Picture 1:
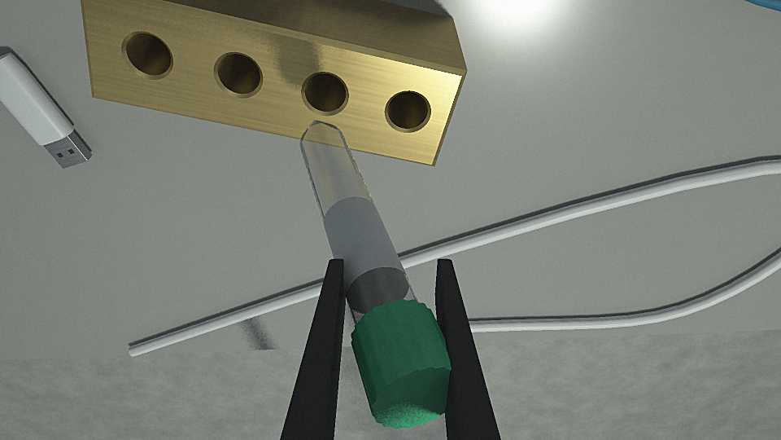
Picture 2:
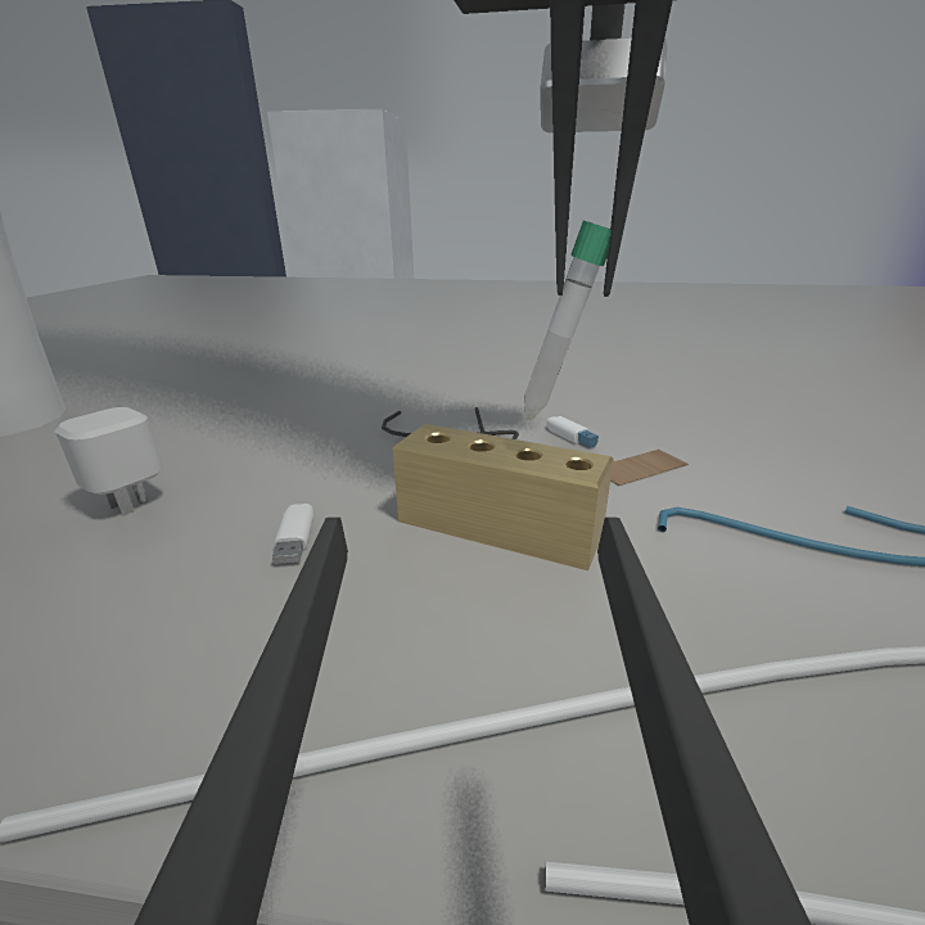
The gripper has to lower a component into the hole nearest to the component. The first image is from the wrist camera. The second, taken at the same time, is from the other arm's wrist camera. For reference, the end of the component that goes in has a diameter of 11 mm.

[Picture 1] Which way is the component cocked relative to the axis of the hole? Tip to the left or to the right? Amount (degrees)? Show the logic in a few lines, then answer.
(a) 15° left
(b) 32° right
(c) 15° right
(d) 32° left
Tip at (315, 124)
50 mm back along its center line: (361, 247)
If it were straight, that would be at (285, 256)
The difference has a component of 71.6 px to the right
At about 5.39 px/mm, that's 71.6 / 5.39 = 13.3 mm
Its back end leans asin(13.3 / 50) = 15° that way, so its tip points to the left
Final answer: a

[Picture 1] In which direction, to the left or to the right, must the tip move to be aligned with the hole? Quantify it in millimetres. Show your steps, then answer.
Tip at (315, 124), hole at (325, 94)
Gap along the axis ≈ 17.7 mm
Pushed straight in, it lands at (322, 94)
Its miss has a component of 2.9 px to the left
Scale that way ≈ 3.58 px/mm
Offset = 2.9 / 3.58 = 0.8 mm
Final answer: Right, 0.8 mm

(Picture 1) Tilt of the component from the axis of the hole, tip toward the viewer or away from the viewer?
Away

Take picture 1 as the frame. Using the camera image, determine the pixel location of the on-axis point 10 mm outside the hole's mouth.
(321, 111)

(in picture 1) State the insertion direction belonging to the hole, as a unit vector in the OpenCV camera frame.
[0.00, -0.63, 0.78]

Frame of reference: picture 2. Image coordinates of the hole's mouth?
(528, 454)

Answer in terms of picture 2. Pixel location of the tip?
(528, 419)

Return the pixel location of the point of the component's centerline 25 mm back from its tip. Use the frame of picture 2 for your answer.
(547, 369)

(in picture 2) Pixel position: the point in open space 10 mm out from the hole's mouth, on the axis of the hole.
(529, 435)

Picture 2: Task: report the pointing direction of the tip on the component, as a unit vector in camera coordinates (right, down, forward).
[-0.27, 0.83, 0.49]

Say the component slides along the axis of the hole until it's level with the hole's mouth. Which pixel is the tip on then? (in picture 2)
(526, 454)

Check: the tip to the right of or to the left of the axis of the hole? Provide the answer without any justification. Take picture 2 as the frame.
Left

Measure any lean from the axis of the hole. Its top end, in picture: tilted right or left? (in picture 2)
right

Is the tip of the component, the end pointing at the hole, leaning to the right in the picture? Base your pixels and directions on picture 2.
No
